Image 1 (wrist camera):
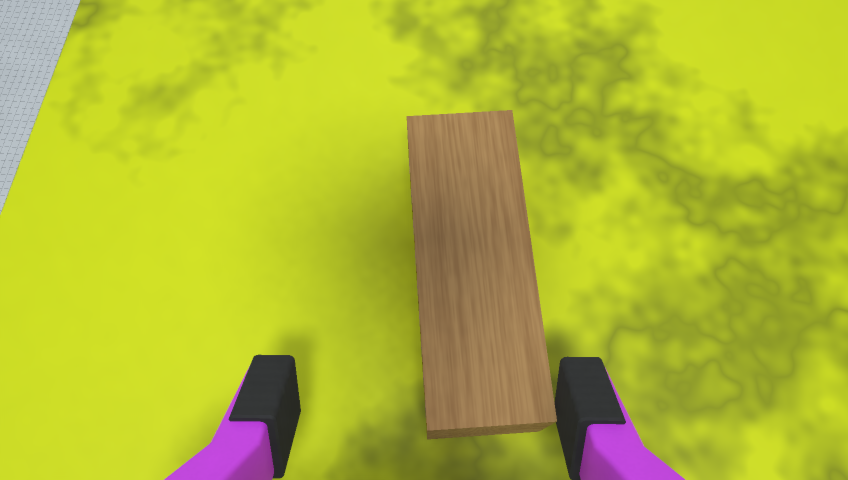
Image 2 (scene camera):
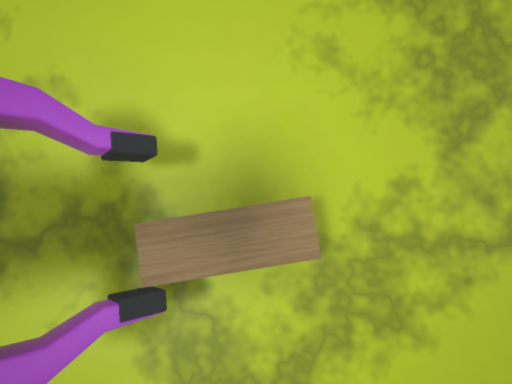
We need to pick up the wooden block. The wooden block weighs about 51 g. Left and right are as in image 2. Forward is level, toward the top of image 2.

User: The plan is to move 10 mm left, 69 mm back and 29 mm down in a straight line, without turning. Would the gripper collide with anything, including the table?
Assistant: Yes
